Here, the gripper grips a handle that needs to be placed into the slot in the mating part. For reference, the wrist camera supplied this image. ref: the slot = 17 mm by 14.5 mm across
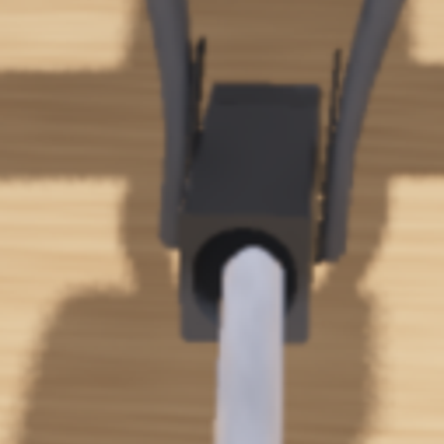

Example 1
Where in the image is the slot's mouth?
(244, 280)

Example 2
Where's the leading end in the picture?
(253, 267)

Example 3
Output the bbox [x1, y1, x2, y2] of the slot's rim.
[191, 227, 296, 332]

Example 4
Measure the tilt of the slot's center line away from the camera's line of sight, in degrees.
31°

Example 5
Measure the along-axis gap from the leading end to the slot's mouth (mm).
11.8 mm

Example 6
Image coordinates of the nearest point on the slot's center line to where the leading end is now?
(237, 327)

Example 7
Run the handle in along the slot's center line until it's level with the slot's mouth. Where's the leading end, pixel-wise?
(259, 223)

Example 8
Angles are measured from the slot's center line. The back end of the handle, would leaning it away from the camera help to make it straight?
No

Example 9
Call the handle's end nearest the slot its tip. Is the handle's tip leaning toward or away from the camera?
It's leaning toward the camera.

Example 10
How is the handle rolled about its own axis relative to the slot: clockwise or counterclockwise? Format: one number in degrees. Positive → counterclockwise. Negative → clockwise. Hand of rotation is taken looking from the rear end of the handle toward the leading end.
-2

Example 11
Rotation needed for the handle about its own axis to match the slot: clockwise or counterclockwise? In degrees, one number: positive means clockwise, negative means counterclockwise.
-2

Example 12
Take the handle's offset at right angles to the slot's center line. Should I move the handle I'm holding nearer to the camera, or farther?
I should move it farther.

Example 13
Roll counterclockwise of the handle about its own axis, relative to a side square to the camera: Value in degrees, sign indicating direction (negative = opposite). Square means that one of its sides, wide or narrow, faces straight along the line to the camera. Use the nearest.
0

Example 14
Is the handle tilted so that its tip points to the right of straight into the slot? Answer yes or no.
no

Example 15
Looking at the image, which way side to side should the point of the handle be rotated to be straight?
Right
